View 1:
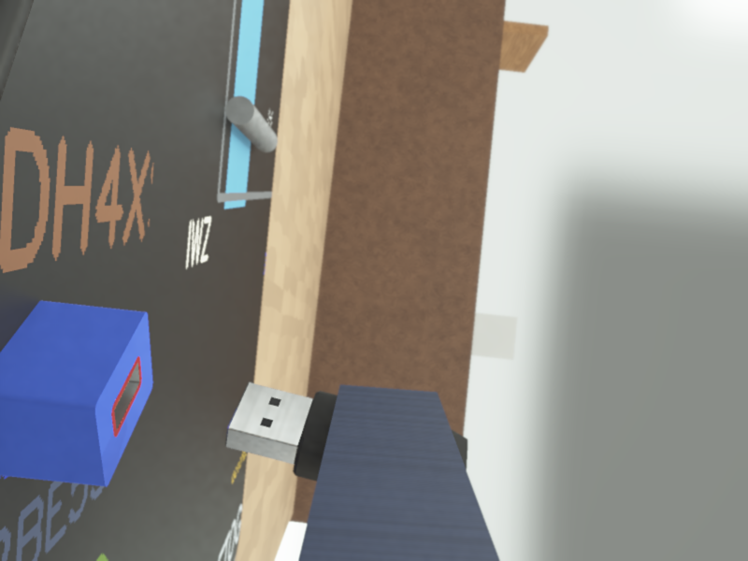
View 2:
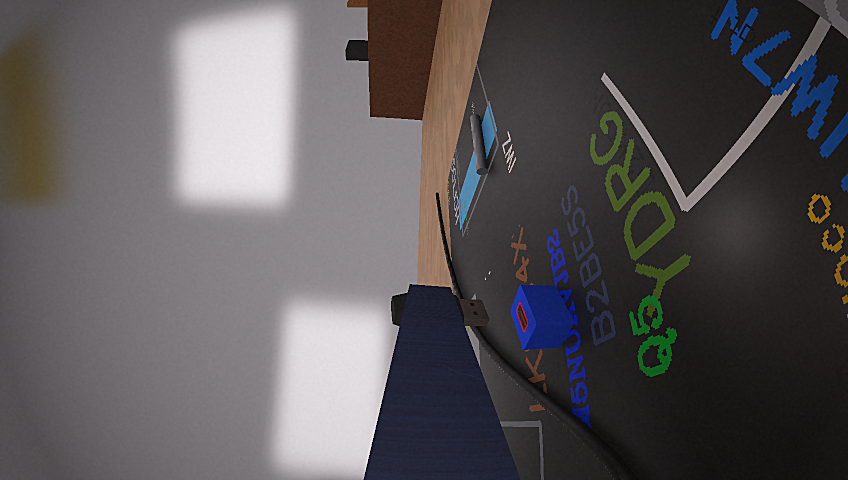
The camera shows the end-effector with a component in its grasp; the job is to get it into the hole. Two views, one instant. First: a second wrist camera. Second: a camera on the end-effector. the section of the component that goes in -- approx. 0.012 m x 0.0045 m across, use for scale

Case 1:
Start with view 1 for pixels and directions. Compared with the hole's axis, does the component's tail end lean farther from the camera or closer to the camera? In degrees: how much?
0 degrees

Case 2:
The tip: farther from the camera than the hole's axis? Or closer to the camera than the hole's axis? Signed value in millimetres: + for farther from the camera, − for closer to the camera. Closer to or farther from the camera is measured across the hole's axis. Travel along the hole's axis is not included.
1.9
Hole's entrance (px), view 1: (127, 395)
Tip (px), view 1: (236, 413)
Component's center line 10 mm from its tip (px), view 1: (293, 427)
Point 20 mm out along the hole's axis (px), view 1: (245, 408)
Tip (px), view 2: (484, 312)
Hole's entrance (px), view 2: (522, 316)
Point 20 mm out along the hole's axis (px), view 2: (479, 317)
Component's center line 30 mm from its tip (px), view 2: (416, 310)
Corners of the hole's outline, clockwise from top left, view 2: (520, 303), (527, 323), (524, 330), (517, 311)
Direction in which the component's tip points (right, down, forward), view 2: [0.97, 0.09, 0.23]
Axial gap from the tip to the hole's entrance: 18.3 mm
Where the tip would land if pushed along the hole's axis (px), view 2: (523, 312)
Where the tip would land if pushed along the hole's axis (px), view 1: (129, 401)

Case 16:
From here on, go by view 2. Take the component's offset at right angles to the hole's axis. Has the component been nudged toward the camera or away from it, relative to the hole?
Toward it

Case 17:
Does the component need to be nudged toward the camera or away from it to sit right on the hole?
Away from it
